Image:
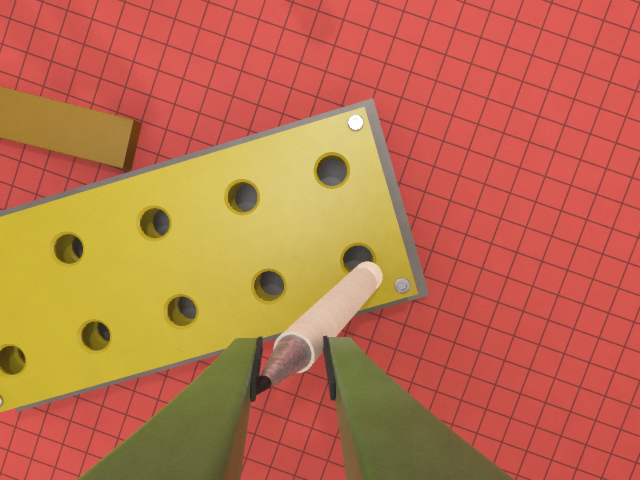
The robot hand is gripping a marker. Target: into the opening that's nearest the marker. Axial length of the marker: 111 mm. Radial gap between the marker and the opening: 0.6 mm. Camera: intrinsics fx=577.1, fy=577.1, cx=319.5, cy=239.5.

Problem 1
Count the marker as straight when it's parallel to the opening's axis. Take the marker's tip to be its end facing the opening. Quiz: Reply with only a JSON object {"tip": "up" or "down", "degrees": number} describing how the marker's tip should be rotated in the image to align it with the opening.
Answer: {"tip": "down", "degrees": 8}

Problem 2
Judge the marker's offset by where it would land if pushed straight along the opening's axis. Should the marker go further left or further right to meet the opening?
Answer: left

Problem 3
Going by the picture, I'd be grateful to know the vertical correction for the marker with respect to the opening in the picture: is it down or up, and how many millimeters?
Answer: Up, 4.9 mm

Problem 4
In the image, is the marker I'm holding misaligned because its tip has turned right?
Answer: Yes

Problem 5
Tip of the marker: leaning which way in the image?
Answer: Right
